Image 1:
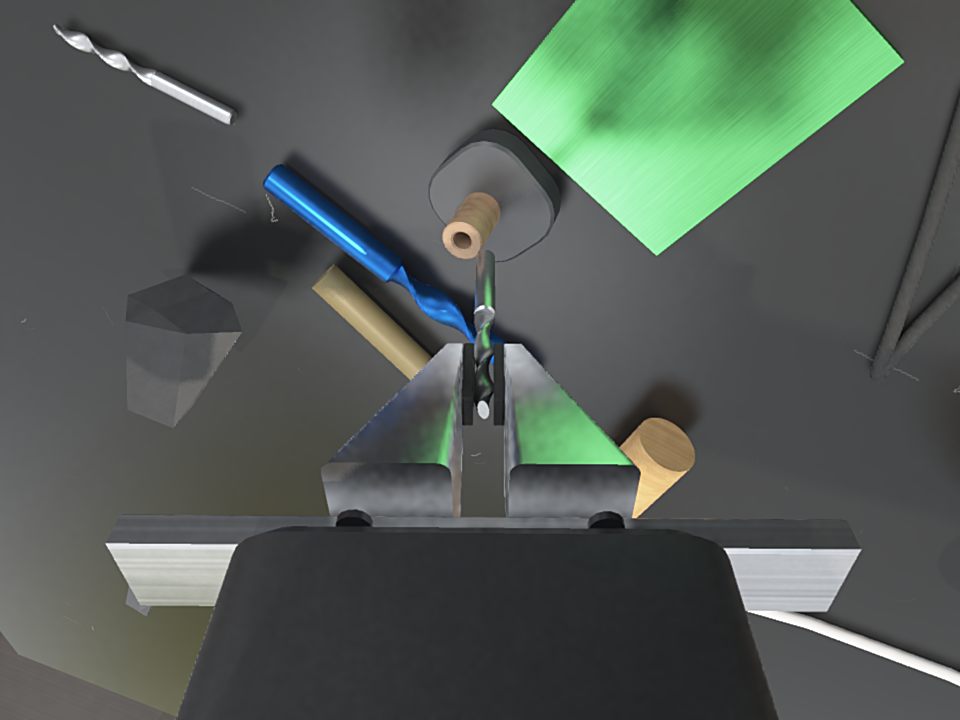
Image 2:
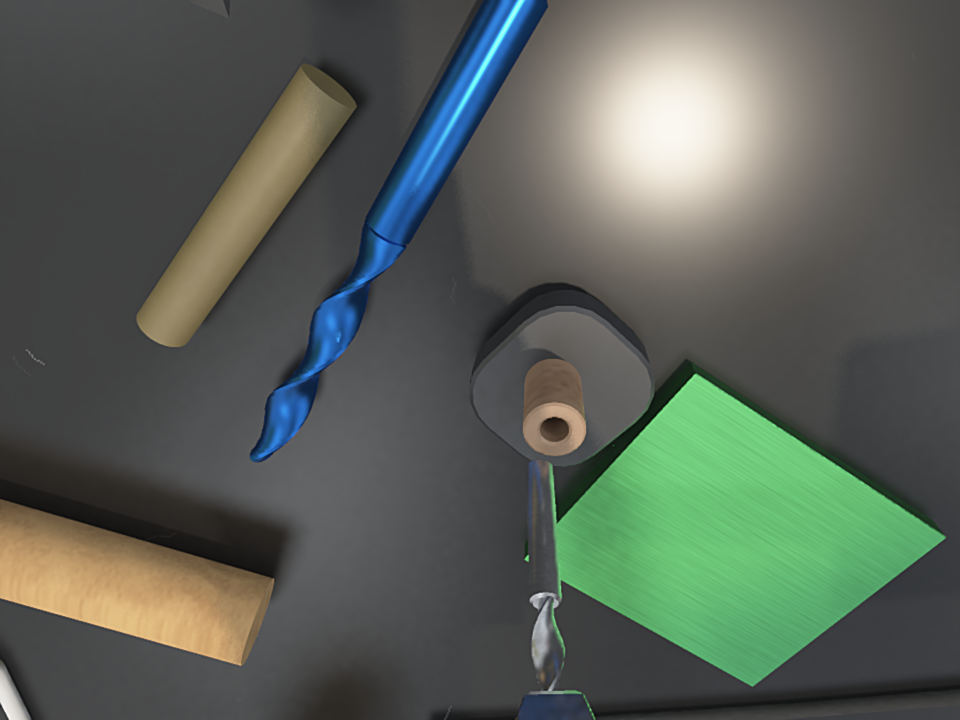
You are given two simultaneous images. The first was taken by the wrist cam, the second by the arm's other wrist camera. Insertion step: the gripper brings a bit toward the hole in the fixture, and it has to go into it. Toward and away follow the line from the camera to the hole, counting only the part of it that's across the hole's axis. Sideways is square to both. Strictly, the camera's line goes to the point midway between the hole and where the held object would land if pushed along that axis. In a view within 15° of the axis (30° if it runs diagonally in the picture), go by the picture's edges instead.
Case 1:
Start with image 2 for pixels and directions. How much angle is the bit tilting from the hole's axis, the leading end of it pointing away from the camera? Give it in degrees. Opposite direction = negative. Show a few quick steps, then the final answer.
If it were straight, the bit would be seen about 35° from end-on
It's seen about 52° from end-on
Its rear end leans 52 - 35 = 17° further from the camera, so its leading end points nearer to the camera
Answer: -17
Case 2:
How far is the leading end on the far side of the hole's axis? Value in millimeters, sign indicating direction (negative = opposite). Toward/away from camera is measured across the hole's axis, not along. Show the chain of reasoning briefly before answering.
Image 2: leading end at [538, 466], hole at [554, 431]
Image 1: leading end at [485, 256], hole at [461, 241]
Let g be the gap along the axis, d the offset away from image 2's camera, and s the offset to the right in image 2
s ≈ -2.7 mm
In image 2 it looks 5.8 mm out along the axis: 0.54 g + 0.84 d + 0.02 s = 5.8
In image 1 it looks -0.1 mm out along the axis: 0.59 g - 0.37 d - 0.72 s = -0.1
Solving: g = 0.6 mm, d = 6.6 mm
Answer: 6.6
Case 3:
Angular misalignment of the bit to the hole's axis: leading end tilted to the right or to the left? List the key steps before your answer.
Leading end at [538, 466]
30 mm back along its center line: [547, 639]
If it were straight, that would be at [538, 599]
The difference has a component of 8.0 px to the right
At about 7.48 px/mm, that's 8.0 / 7.48 = 1.1 mm
Its rear end leans asin(1.1 / 30) = 2° that way, so its leading end points to the left
Answer: Left
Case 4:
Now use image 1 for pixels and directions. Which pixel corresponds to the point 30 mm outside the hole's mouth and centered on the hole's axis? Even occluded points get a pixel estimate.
[417, 311]
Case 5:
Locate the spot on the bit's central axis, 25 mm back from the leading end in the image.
[484, 315]
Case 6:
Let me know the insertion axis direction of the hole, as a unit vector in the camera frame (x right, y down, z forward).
[0.30, -0.62, 0.72]
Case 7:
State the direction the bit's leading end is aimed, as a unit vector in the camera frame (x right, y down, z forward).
[0.01, -0.63, 0.78]
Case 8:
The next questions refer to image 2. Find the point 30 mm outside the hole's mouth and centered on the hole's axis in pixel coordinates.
[558, 558]
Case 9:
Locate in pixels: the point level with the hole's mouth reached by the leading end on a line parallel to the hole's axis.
[538, 463]
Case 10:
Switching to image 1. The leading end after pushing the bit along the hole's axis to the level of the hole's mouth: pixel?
[486, 255]
